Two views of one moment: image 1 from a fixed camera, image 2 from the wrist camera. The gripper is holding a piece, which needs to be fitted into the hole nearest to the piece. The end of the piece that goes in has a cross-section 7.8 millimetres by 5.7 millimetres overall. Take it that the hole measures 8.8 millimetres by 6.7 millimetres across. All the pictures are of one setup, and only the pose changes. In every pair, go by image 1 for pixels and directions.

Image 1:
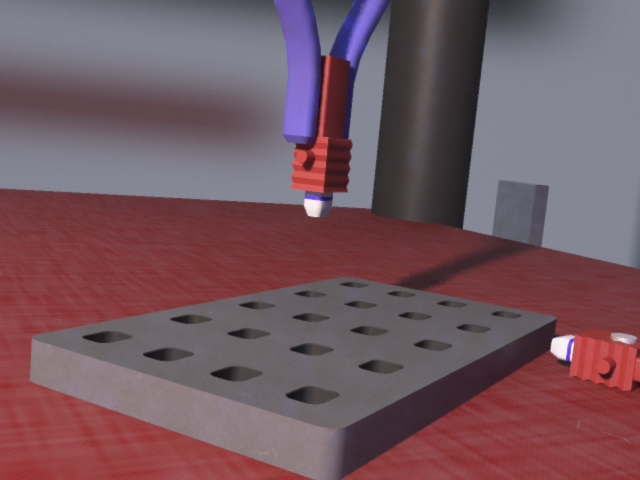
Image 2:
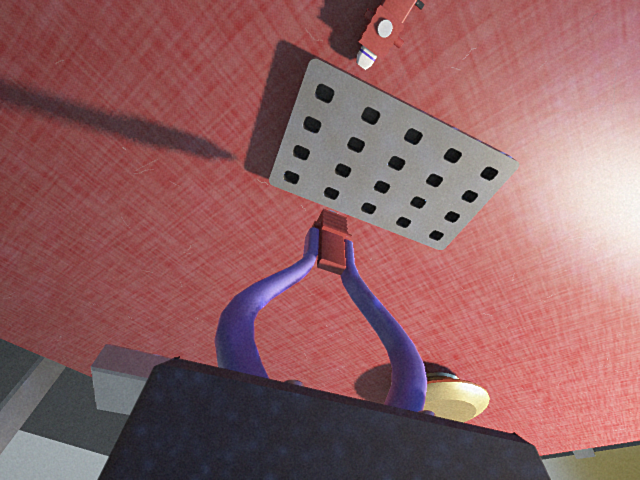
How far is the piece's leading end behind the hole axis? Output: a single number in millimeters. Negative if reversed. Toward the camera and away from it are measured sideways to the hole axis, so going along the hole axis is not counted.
0.2
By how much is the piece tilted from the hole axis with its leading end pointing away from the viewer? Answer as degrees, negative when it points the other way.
0
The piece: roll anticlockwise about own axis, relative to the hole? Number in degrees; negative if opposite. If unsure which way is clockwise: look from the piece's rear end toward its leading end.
0
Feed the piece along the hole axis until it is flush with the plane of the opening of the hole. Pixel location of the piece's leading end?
(309, 293)

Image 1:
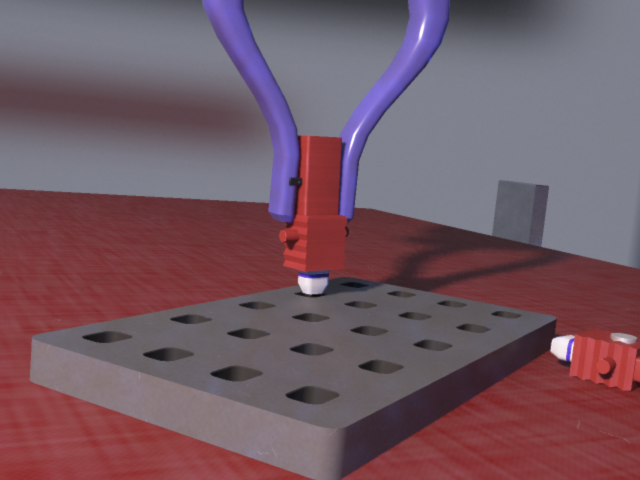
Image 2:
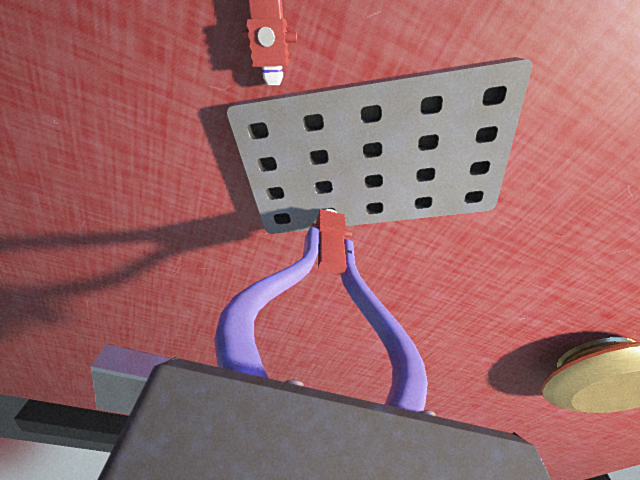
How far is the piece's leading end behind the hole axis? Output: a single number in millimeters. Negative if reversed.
-1.8
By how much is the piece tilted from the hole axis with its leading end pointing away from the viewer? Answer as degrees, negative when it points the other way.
0
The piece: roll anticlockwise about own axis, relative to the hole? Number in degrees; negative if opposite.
-23
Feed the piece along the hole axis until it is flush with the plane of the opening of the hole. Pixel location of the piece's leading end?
(312, 295)

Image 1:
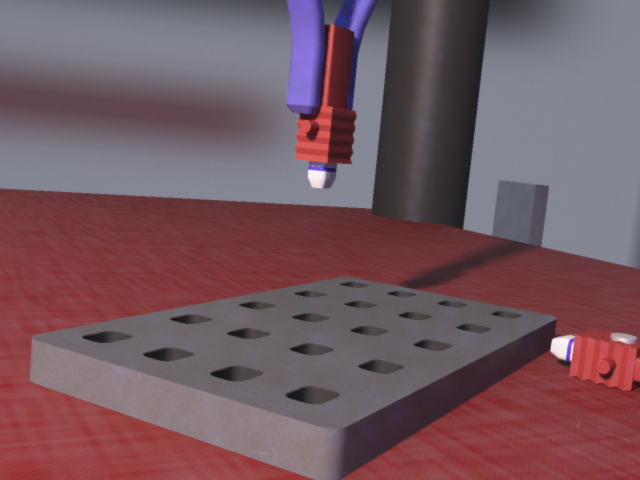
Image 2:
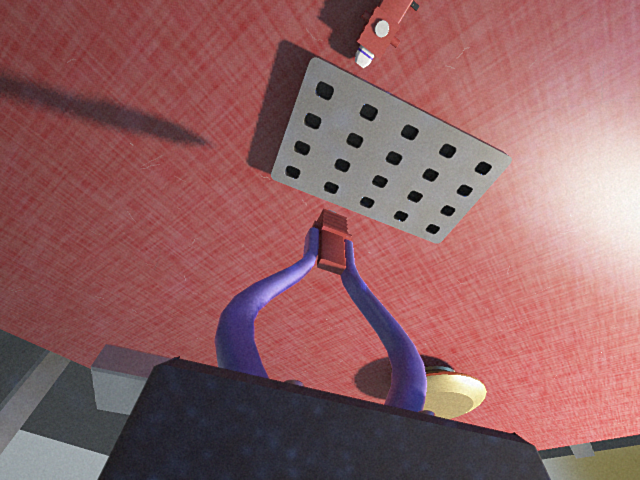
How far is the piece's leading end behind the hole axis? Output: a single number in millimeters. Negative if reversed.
0.0
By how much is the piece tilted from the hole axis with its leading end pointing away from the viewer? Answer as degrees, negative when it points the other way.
0
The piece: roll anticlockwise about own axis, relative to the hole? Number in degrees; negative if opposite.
0
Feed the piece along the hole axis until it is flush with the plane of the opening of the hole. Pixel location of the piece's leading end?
(310, 294)

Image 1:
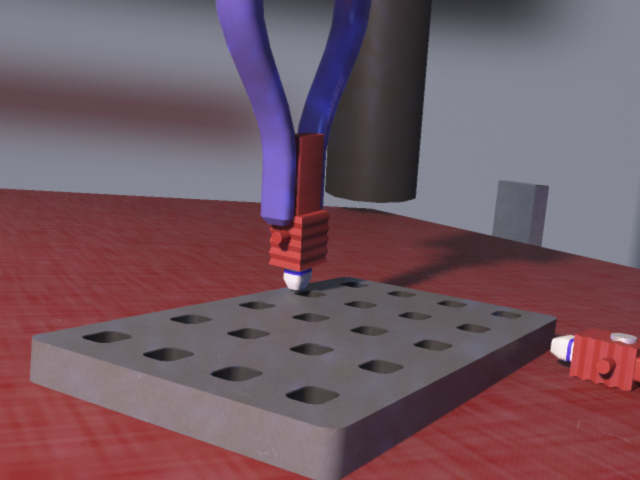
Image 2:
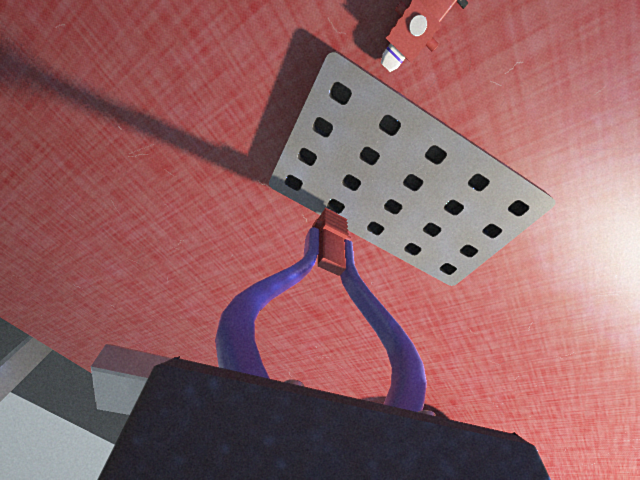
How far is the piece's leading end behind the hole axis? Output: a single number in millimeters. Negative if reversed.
2.4
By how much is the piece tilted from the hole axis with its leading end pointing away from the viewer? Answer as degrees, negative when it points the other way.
7
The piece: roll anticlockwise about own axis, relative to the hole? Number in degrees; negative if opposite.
-2
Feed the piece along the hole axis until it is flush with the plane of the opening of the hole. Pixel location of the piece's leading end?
(296, 291)

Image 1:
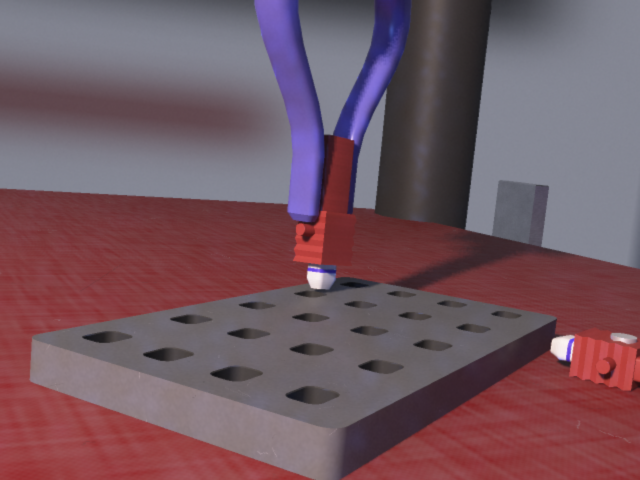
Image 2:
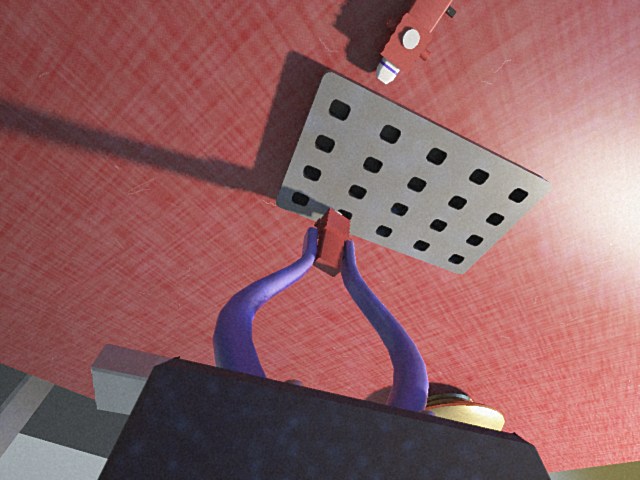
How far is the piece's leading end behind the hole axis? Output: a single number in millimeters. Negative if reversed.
4.0
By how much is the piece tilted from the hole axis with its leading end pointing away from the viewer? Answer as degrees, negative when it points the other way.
-6
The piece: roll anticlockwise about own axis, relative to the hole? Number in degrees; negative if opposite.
-11
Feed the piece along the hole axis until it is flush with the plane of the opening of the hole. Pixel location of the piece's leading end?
(319, 292)

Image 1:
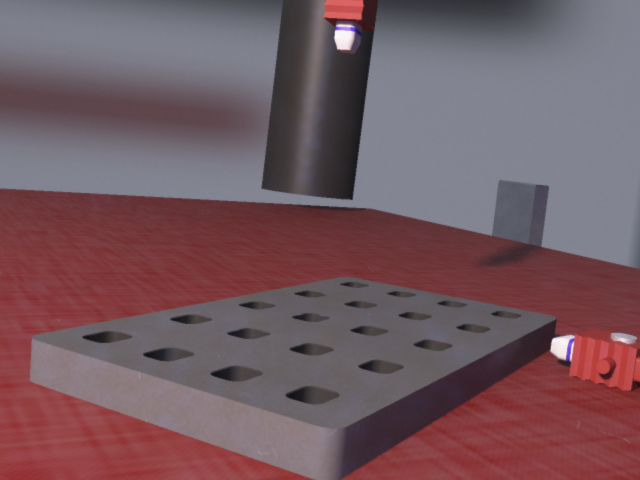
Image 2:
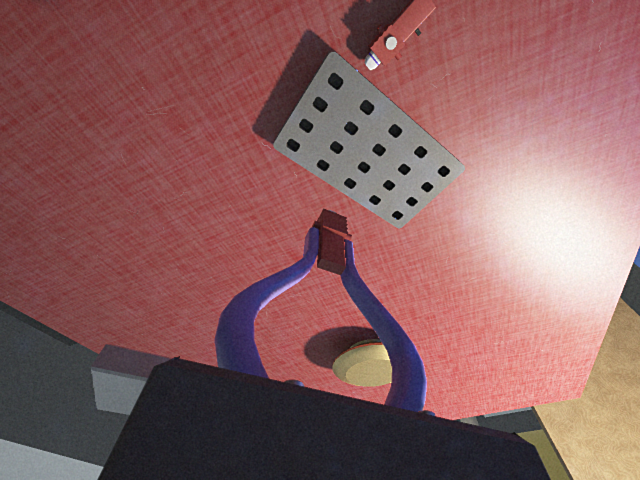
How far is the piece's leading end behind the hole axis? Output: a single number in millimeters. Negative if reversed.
-1.9
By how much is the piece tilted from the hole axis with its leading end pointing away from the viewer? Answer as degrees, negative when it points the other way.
-3
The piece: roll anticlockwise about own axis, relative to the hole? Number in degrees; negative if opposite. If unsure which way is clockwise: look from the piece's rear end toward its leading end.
13
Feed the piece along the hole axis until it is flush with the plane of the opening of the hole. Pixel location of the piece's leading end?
(322, 296)
